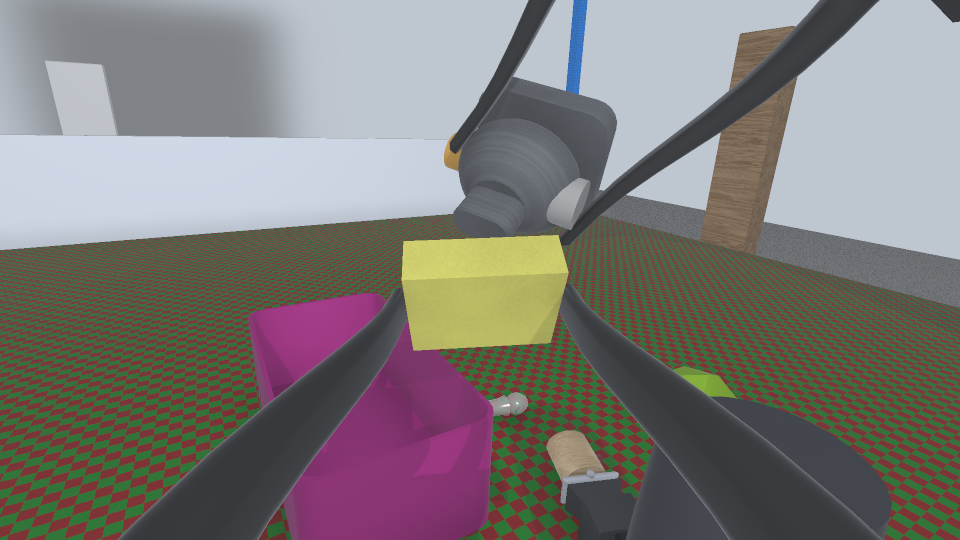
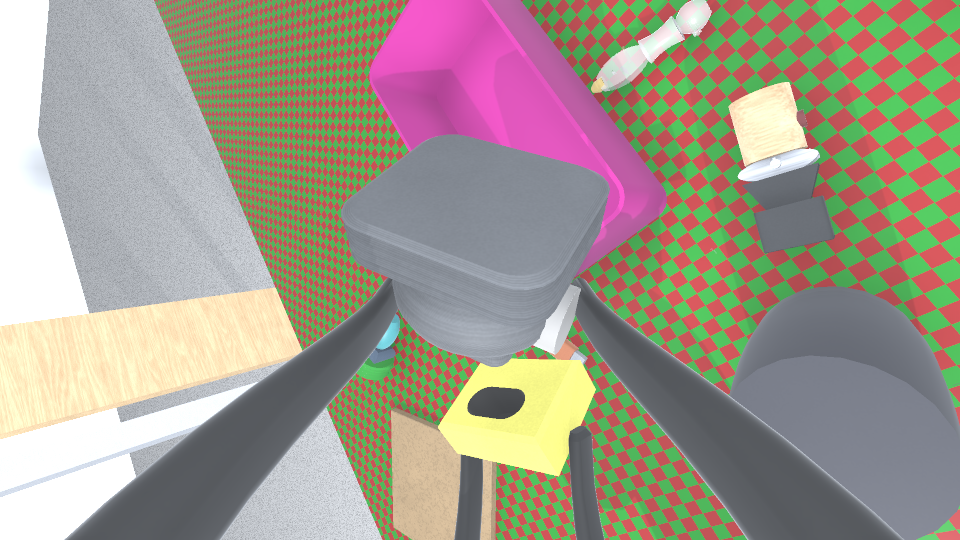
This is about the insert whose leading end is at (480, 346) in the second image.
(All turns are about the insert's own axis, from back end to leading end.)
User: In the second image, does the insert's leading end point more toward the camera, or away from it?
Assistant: Away

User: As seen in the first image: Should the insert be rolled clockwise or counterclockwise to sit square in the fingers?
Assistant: Clockwise
